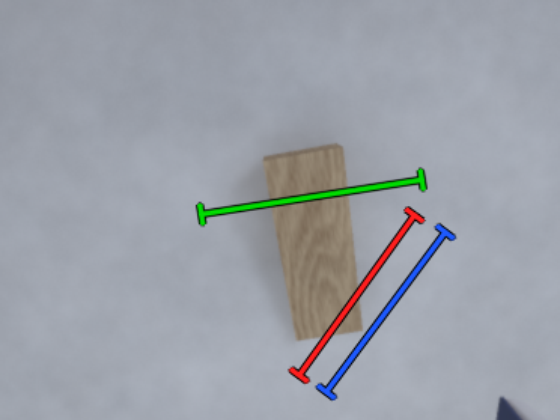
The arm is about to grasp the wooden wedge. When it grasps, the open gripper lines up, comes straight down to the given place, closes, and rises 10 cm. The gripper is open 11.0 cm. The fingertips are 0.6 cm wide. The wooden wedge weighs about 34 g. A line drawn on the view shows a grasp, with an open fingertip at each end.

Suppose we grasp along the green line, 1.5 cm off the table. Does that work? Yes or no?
Yes
